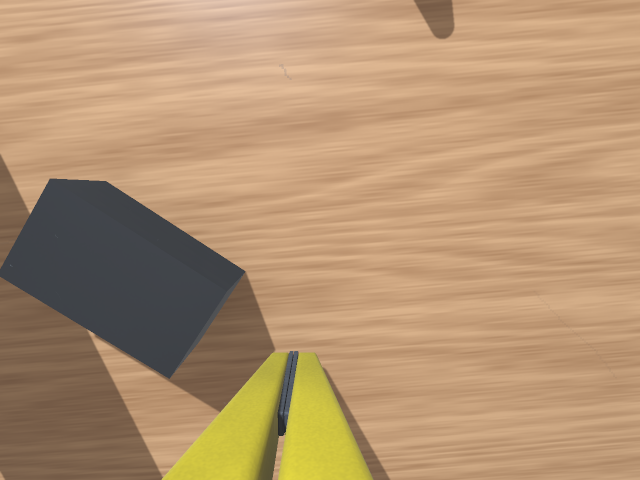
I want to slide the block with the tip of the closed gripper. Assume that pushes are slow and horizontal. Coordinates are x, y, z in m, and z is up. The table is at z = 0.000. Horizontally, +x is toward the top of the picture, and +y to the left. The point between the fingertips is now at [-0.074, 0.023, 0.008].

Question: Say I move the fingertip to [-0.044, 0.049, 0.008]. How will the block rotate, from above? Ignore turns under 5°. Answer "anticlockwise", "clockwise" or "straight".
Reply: anticlockwise

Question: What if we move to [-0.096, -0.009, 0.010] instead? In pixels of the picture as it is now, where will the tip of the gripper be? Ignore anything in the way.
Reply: [382, 417]
